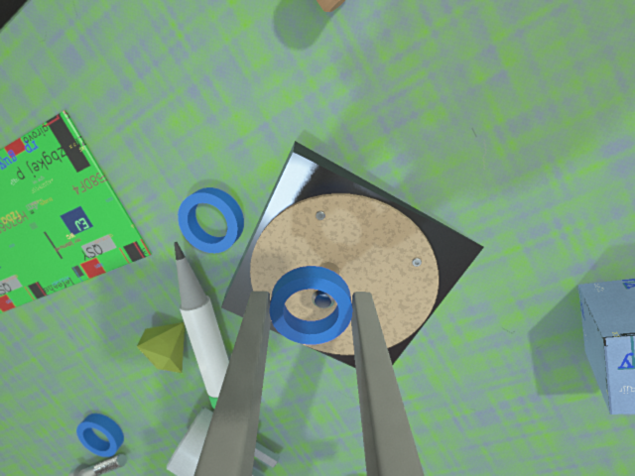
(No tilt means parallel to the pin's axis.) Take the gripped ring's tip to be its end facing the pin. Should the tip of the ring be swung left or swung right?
It should be swung right.

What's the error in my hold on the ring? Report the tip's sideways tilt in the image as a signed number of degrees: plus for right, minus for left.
-8°

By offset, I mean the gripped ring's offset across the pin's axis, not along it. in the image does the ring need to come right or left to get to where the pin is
right

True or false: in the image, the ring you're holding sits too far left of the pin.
True

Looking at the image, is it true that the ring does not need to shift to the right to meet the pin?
No

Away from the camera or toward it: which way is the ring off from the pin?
toward

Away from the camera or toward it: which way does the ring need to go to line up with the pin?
away
